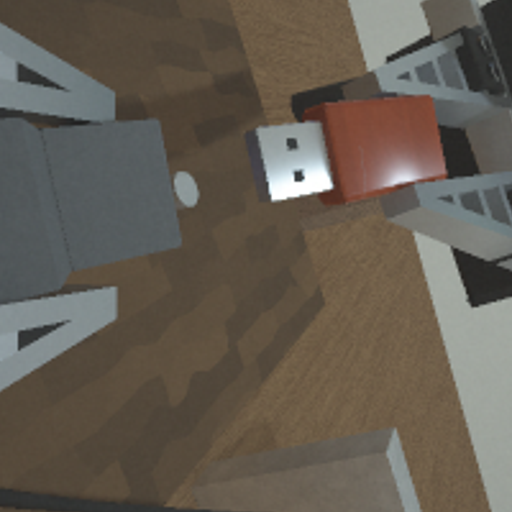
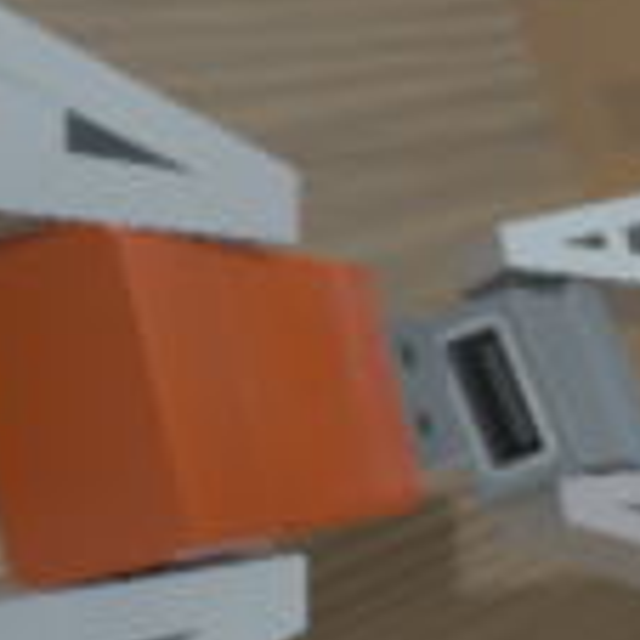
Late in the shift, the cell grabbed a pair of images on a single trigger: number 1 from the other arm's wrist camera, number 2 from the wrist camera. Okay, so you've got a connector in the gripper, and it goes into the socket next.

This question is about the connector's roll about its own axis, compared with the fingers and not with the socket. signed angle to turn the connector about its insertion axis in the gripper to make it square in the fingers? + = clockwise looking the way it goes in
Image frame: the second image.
+12°
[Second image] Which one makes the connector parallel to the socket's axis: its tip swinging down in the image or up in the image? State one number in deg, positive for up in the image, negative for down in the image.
-1
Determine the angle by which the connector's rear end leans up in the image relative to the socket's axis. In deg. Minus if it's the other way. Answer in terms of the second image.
-1
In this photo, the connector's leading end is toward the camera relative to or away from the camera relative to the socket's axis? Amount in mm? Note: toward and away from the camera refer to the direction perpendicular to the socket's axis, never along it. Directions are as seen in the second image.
0.0 mm
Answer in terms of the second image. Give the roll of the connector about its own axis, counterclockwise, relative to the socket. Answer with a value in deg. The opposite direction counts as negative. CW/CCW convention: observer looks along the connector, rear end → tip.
-9
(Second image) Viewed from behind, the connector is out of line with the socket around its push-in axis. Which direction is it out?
Clockwise
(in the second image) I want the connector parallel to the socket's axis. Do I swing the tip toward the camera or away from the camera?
away
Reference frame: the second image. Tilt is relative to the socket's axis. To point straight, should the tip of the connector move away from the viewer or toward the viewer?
away
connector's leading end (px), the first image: (256, 166)
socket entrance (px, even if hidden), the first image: (160, 181)
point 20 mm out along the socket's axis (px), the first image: (290, 161)
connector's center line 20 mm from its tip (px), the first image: (359, 150)
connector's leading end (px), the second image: (423, 396)
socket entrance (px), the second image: (494, 397)
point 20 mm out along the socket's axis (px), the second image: (388, 396)
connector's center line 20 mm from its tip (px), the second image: (266, 399)
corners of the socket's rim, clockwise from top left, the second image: (440, 343), (494, 323), (547, 450), (494, 471)
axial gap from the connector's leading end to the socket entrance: 14.2 mm
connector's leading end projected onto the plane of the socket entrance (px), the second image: (494, 396)
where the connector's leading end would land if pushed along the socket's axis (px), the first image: (161, 181)
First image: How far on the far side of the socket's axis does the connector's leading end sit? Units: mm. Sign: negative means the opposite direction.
0.0
